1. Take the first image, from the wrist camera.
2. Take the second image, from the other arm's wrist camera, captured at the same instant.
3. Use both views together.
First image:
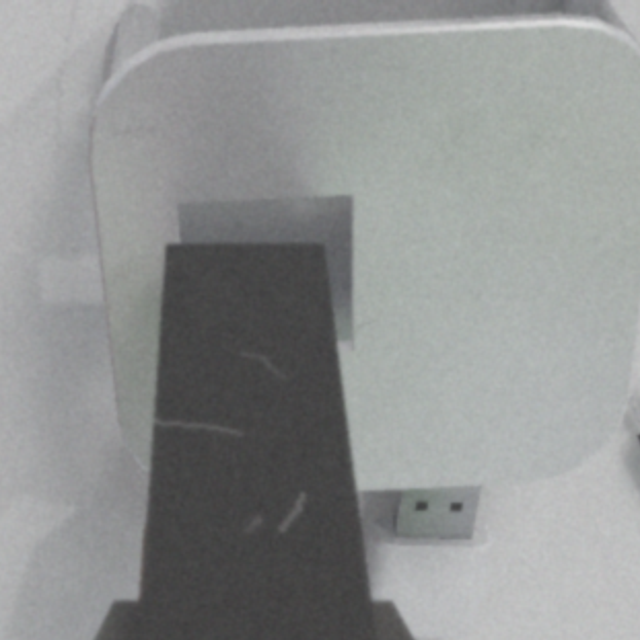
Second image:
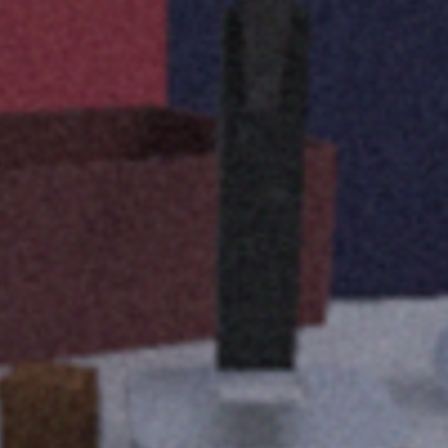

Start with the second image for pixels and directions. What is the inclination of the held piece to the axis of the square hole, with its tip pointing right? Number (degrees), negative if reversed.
0
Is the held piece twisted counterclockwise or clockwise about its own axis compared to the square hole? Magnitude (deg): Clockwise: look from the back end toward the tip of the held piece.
3° clockwise
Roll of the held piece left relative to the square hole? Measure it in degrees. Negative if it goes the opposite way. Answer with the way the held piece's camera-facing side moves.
3
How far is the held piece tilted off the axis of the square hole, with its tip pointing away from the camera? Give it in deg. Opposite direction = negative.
0
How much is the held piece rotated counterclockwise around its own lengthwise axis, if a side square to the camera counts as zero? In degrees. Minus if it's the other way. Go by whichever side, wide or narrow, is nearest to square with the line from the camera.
4
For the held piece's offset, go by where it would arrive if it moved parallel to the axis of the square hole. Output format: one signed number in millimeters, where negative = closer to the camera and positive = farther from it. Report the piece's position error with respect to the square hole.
2.7
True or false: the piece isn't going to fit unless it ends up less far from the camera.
True
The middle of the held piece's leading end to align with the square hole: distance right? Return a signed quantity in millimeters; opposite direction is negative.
1.9
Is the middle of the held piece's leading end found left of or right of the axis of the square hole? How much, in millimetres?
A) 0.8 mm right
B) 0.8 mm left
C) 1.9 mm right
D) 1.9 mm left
D
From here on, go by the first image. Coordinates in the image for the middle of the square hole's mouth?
[267, 279]
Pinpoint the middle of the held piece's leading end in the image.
[244, 313]
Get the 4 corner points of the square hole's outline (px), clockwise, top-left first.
[175, 203], [354, 194], [353, 351], [187, 358]
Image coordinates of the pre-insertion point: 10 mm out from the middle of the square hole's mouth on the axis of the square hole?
[269, 319]
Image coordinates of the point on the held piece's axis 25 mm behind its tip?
[247, 427]
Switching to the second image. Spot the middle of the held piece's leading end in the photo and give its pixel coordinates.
[254, 361]
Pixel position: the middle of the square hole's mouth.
[261, 388]
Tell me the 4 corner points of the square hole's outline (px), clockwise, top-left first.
[213, 376], [298, 374], [311, 400], [221, 402]
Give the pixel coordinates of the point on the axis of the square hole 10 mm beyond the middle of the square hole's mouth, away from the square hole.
[262, 345]
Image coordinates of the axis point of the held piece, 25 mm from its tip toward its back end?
[257, 253]
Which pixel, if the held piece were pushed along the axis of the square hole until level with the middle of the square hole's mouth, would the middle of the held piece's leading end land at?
[253, 384]
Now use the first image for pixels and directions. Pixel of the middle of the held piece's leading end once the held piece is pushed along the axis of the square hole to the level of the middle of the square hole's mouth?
[243, 292]
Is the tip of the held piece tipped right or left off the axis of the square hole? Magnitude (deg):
0°
